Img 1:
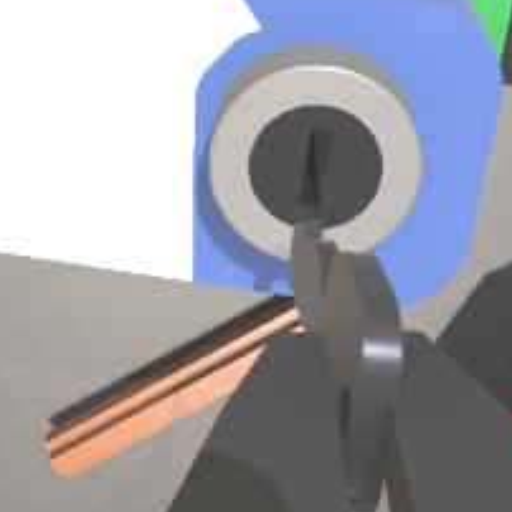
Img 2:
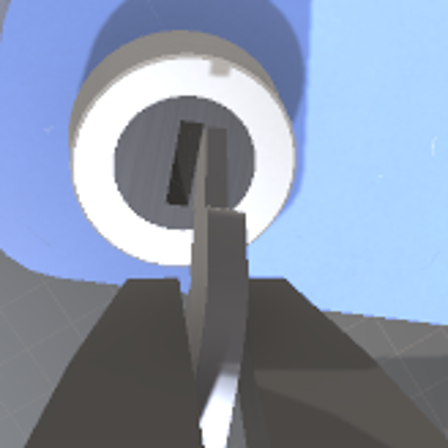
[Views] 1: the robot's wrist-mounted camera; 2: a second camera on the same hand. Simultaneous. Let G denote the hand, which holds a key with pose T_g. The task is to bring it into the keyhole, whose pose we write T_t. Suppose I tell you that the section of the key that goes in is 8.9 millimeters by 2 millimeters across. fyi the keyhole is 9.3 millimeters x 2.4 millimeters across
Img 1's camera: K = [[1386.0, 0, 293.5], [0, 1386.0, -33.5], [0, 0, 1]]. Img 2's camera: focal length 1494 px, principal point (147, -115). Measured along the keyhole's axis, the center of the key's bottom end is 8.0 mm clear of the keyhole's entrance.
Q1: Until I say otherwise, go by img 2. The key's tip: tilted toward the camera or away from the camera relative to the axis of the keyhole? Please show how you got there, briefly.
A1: If it were straight, the key would be seen about 24° from end-on
It's seen about 27° from end-on
Its back end leans 27 - 24 = 3° away from the camera, so its tip points toward the camera
Answer: toward
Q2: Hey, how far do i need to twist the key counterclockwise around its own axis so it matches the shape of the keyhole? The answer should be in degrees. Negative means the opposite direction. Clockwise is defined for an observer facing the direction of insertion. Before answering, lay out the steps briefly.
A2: Across its tip, its midline runs from (198, 153) to (219, 156)
Matched to the keyhole, that would run from (199, 152) to (219, 156)
So it's rolled about 1° counterclockwise
Answer: -1
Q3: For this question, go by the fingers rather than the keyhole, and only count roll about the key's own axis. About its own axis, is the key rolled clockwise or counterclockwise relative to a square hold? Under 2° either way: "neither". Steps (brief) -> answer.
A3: Across its tip, its midline runs from (198, 153) to (219, 156)
Square in the fingers, that would run from (198, 154) to (219, 154)
So it's rolled about 8° clockwise
Answer: clockwise
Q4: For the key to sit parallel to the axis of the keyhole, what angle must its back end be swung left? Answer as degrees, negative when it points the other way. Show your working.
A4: Tip at (209, 154)
30 mm back along its center line: (208, 330)
If it were straight, that would be at (252, 304)
The difference has a component of 49.5 px left
At about 12.78 px/mm, that's 49.5 / 12.78 = 3.9 mm
Its back end leans asin(3.9 / 30) = 7° that way, so its tip points right
Answer: -7
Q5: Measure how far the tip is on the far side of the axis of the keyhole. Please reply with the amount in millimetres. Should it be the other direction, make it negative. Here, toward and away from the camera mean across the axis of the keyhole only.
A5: -3.7
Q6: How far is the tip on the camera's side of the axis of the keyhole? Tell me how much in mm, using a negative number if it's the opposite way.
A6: 3.7
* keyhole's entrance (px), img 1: (315, 168)
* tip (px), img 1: (301, 235)
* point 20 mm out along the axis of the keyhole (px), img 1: (320, 250)
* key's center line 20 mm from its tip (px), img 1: (330, 316)
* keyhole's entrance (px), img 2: (184, 163)
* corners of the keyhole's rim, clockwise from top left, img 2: (180, 120), (203, 123), (188, 206), (165, 203)
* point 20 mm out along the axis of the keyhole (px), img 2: (206, 251)
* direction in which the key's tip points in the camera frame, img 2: [0.04, -0.29, 0.96]
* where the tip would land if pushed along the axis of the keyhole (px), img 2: (200, 124)
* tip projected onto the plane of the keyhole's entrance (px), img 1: (300, 203)
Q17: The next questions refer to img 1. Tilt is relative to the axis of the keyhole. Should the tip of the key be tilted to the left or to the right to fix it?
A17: The tip should be tilted to the right.
